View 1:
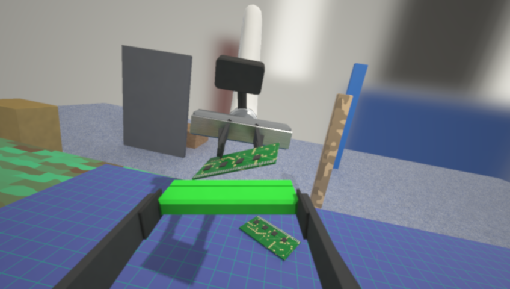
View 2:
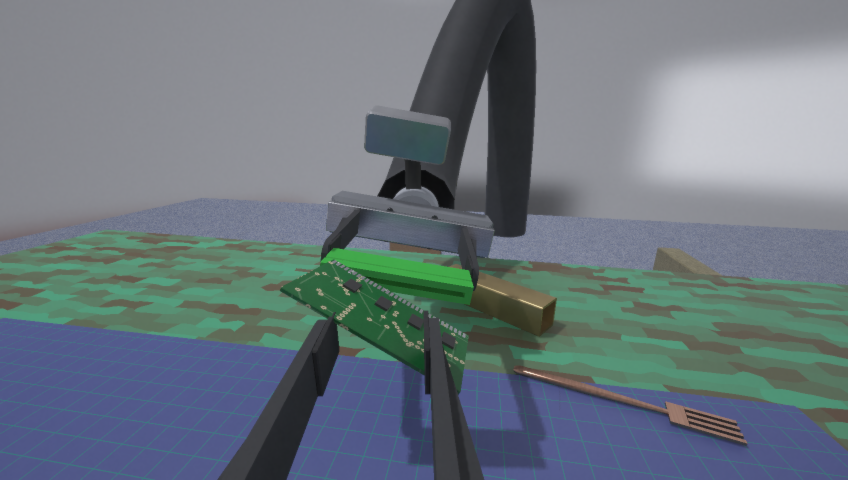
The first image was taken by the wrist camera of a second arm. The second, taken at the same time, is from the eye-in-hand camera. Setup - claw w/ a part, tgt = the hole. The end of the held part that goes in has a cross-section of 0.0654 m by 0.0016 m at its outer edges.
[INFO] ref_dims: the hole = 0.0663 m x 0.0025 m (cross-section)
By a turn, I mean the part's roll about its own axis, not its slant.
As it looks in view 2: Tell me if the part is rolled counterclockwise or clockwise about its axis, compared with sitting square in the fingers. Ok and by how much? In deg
clockwise, 28°

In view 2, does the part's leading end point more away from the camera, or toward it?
away

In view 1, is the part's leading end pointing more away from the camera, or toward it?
toward

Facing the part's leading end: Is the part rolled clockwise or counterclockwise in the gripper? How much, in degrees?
counterclockwise, 28°

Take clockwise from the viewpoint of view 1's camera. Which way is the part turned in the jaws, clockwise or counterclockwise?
counterclockwise
